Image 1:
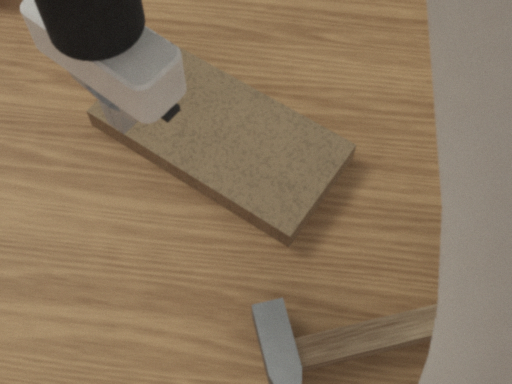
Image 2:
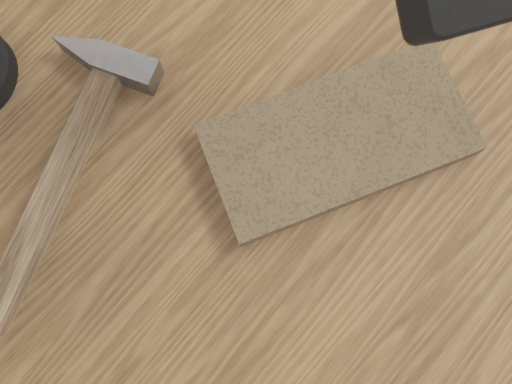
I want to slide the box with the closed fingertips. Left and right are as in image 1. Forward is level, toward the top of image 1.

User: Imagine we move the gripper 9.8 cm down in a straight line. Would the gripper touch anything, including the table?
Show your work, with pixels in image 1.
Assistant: Path of the gripper's tip: (125, 119) to (148, 193)
Height above the table: 14.1 cm to 4.4 cm
Nothing is in the way.
Answer: No
